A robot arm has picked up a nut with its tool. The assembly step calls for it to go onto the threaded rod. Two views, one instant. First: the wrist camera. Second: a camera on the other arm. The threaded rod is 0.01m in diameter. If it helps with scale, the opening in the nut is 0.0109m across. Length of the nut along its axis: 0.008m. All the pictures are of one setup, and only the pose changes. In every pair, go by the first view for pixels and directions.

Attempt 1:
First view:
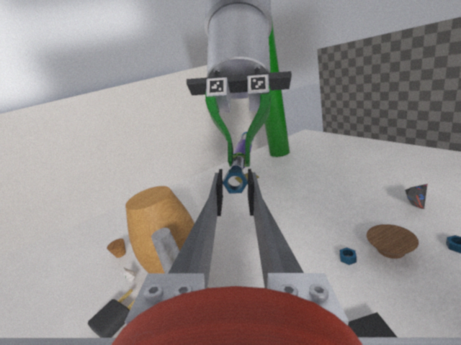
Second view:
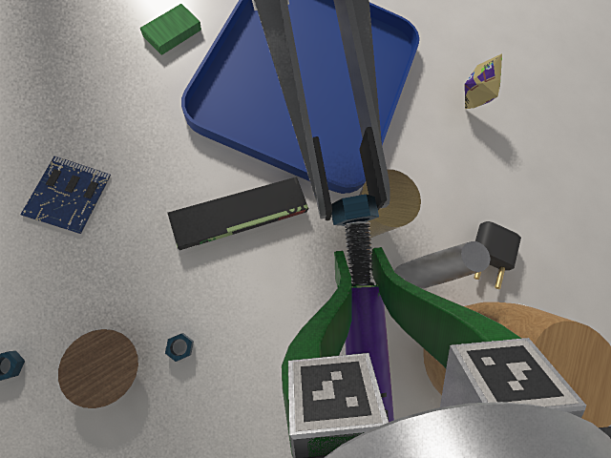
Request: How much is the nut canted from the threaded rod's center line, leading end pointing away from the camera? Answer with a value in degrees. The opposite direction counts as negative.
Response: +4

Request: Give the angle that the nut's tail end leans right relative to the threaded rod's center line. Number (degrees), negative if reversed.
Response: +6

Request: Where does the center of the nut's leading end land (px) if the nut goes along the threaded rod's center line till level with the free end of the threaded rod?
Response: [235, 178]

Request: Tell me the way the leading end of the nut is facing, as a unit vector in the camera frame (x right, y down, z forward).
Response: [0.01, -0.32, 0.95]

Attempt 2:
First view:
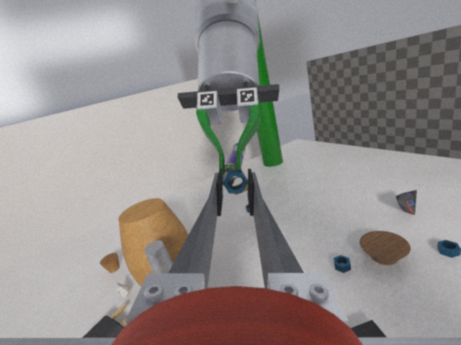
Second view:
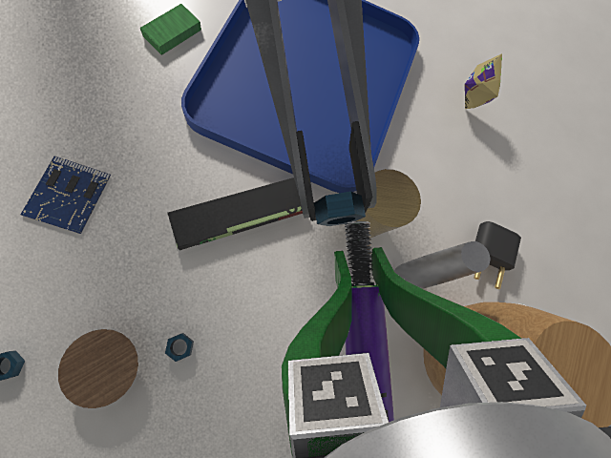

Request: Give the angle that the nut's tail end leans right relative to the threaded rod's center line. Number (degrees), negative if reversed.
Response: +5

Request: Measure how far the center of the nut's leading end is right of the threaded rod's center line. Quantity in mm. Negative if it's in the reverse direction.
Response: +5.0

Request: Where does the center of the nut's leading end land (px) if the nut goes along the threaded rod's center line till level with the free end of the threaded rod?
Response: [235, 178]

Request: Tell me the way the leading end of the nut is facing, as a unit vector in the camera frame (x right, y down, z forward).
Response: [0.01, -0.32, 0.95]

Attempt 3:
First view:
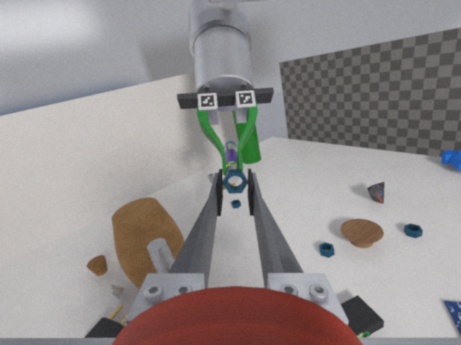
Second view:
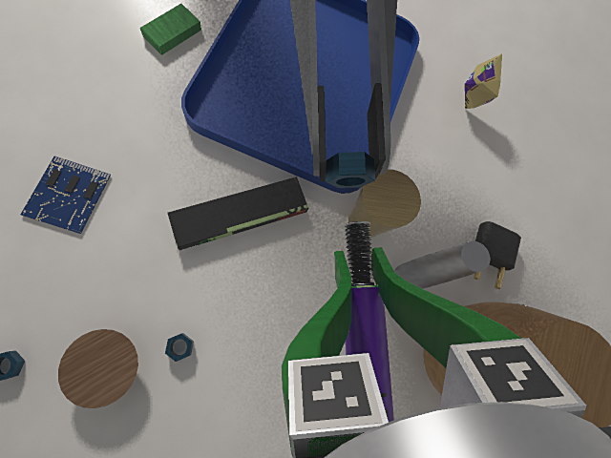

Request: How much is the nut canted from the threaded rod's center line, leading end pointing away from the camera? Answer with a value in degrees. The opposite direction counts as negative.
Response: 0

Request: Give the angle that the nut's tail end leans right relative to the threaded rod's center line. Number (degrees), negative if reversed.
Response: -2

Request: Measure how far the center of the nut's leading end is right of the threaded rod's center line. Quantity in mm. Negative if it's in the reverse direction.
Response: +2.1

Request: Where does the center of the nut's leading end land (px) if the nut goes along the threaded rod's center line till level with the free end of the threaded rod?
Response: [234, 172]

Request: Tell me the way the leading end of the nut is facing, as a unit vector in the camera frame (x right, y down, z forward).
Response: [0.01, -0.32, 0.95]

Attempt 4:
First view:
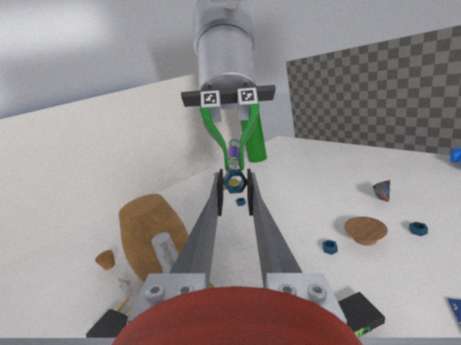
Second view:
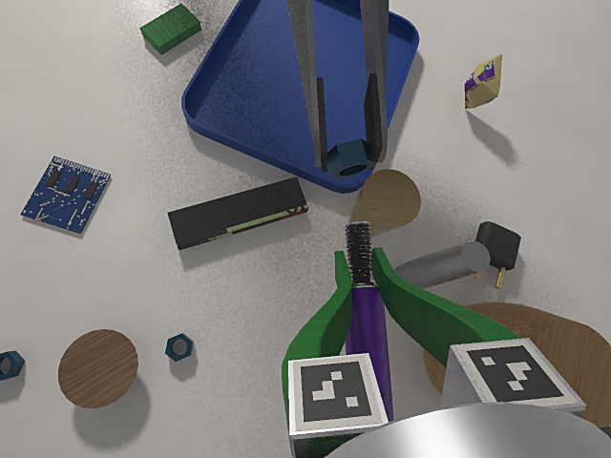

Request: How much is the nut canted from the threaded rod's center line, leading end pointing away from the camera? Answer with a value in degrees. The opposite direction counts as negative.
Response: +1

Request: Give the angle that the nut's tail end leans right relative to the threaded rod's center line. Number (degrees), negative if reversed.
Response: +10

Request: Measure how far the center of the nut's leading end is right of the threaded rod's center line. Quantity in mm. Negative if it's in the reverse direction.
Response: +0.3

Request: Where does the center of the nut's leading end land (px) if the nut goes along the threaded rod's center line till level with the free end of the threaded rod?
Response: [234, 170]

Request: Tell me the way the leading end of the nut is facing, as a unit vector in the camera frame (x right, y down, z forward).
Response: [-0.17, -0.30, 0.94]

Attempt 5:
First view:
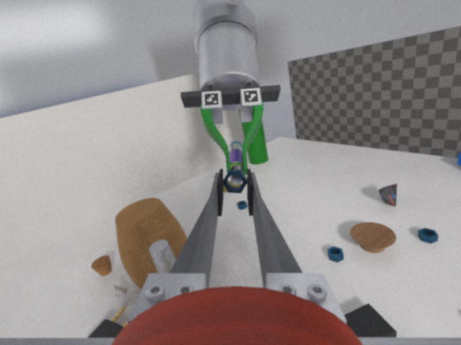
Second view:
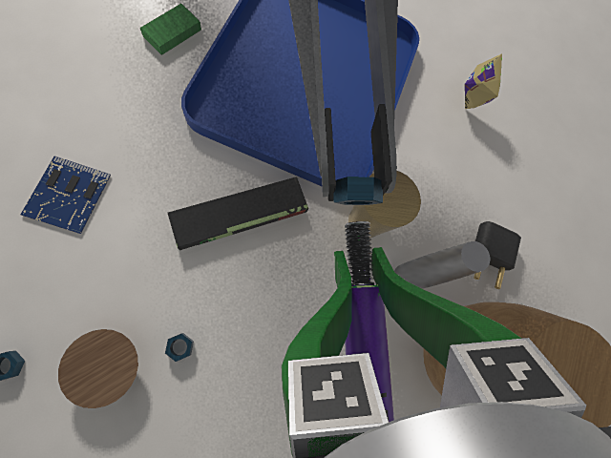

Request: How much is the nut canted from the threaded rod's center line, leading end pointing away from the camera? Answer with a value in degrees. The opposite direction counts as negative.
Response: +8

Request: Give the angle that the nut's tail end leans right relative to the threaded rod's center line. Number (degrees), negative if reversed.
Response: -4

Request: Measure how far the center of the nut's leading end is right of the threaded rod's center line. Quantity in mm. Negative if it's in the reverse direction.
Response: -0.7

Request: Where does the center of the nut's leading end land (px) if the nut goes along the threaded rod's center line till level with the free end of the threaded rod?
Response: [235, 176]

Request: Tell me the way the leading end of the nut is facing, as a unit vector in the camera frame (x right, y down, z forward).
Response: [0.08, -0.19, 0.98]

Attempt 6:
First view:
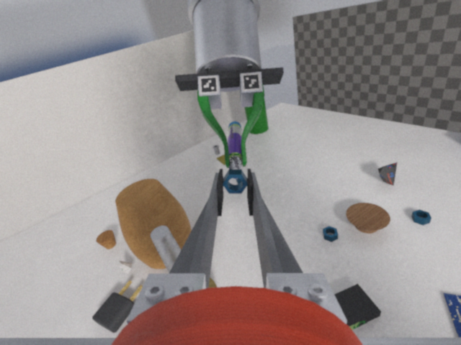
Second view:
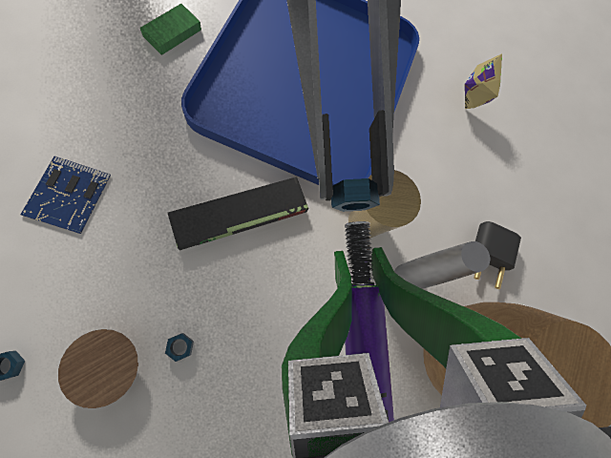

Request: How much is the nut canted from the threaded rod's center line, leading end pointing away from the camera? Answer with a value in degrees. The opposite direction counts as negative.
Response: 0

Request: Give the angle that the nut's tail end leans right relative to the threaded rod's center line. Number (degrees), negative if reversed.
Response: 0

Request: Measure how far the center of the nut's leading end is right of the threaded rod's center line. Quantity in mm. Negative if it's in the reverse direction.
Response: 0.0

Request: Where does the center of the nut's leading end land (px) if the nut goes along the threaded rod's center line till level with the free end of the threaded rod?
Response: [235, 174]

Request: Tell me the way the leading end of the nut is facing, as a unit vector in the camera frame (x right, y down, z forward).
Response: [0.01, -0.48, 0.88]
